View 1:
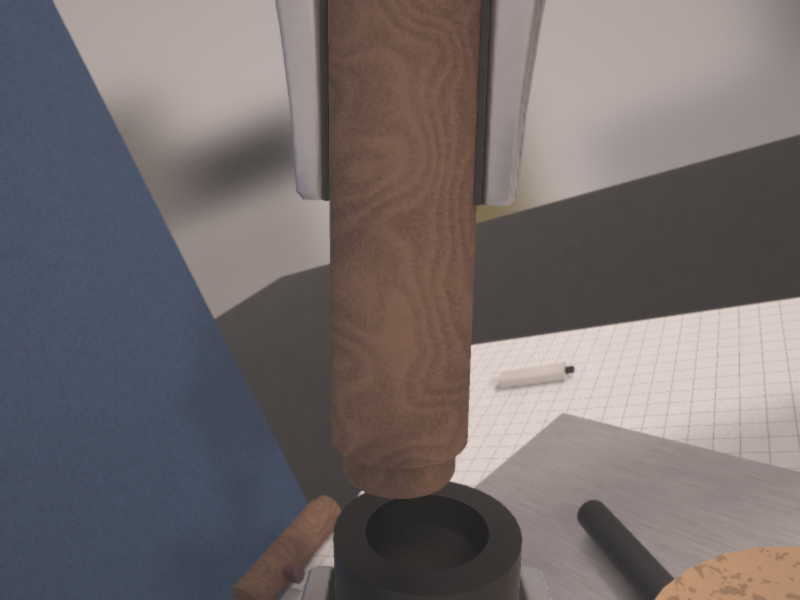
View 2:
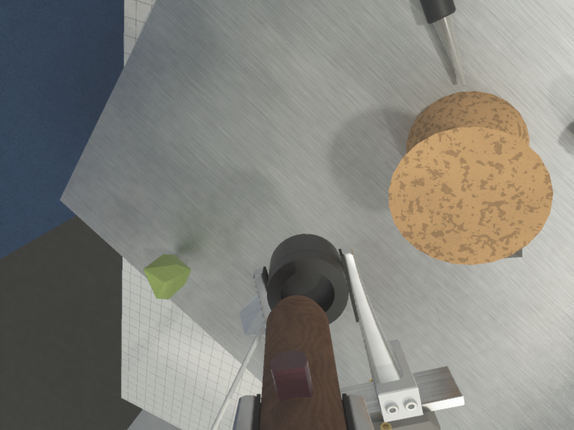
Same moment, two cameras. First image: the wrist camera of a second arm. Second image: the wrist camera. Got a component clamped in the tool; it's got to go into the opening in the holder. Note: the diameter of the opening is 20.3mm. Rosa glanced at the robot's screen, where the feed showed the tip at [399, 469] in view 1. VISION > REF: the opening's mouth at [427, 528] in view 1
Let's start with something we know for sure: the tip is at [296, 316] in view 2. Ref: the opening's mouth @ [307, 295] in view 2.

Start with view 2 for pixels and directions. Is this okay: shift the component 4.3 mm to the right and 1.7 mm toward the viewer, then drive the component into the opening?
Yes. It's already straight, so go ahead.
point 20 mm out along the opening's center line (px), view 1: [428, 416]
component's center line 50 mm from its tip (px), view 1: [403, 144]
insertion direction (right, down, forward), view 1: [0.00, 0.97, 0.23]
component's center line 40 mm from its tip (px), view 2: [301, 399]
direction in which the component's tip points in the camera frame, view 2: [0.00, -0.32, 0.95]
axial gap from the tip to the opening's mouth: 11.3 mm
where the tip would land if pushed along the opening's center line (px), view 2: [296, 299]
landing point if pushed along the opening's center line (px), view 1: [399, 531]
